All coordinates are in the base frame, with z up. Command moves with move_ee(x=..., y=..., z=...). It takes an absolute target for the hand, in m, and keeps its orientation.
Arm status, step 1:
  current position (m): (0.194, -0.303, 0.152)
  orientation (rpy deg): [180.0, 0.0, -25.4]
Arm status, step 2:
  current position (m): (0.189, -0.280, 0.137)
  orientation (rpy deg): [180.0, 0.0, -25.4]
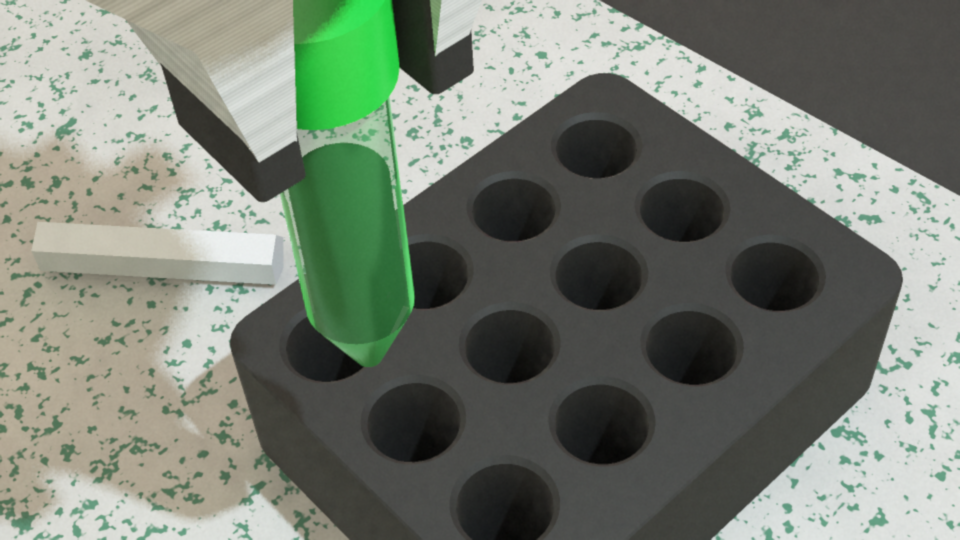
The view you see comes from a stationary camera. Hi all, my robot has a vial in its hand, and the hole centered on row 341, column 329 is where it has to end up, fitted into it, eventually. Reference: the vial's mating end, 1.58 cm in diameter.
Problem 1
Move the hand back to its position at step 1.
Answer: move_ee(x=0.194, y=-0.303, z=0.152)
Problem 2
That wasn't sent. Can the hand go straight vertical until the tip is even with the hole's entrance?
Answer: move_ee(x=0.189, y=-0.280, z=0.100)
